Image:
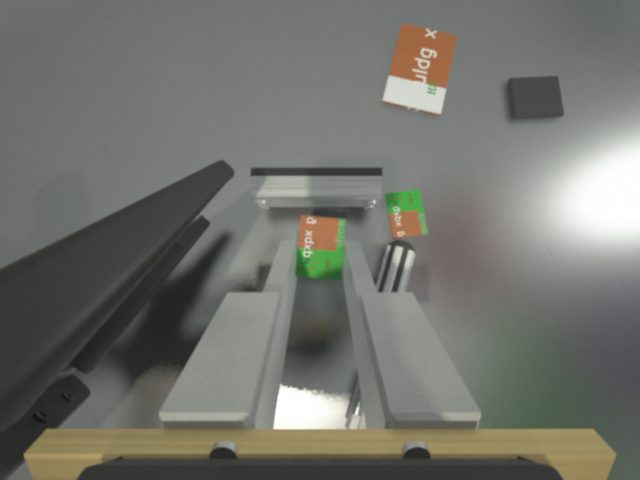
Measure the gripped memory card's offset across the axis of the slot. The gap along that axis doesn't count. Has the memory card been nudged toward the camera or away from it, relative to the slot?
Toward it
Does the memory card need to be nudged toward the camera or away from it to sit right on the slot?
Away from it
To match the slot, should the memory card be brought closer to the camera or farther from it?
Farther
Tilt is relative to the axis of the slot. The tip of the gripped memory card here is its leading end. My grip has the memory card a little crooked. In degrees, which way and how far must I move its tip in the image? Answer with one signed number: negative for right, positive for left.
5°
